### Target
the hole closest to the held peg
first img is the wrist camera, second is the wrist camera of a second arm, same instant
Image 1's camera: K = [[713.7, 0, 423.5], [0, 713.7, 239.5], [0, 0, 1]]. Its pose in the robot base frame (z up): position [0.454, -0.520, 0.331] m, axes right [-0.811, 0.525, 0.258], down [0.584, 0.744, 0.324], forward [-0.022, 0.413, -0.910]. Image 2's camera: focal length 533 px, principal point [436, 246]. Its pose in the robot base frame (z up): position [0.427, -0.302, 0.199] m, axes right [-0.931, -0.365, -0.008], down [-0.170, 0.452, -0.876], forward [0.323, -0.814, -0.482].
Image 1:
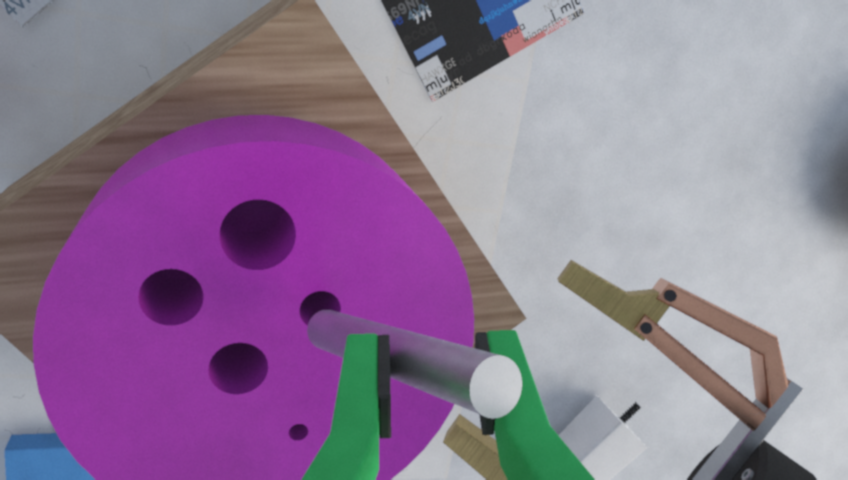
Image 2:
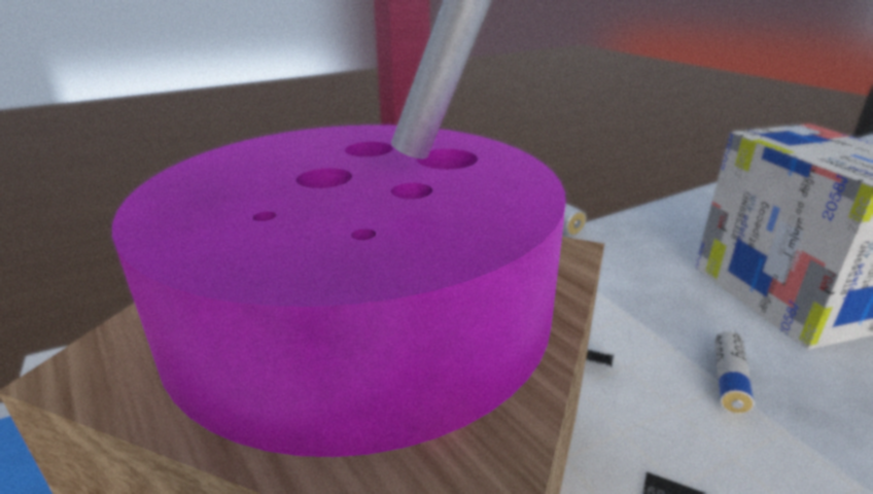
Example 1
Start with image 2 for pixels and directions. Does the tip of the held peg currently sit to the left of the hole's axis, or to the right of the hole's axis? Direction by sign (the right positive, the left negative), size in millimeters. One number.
-0.2

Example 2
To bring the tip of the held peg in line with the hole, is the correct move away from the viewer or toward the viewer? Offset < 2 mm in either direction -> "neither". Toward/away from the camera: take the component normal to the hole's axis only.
neither

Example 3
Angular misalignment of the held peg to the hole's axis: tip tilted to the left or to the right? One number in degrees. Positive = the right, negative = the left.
-22

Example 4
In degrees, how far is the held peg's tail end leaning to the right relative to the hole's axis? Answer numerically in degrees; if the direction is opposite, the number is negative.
22

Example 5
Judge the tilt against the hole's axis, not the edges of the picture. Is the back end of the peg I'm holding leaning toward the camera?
Yes.
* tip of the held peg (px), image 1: [325, 329]
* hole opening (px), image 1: [320, 310]
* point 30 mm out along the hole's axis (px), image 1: [334, 358]
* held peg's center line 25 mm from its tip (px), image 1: [361, 341]
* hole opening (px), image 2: [411, 190]
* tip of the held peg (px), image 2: [409, 148]
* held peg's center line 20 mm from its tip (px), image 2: [436, 81]
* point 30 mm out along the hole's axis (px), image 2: [408, 85]
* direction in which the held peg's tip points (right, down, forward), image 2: [-0.37, 0.80, 0.47]
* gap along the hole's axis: 12.7 mm
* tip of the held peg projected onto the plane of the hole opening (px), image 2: [411, 190]
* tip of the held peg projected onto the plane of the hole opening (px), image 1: [320, 310]
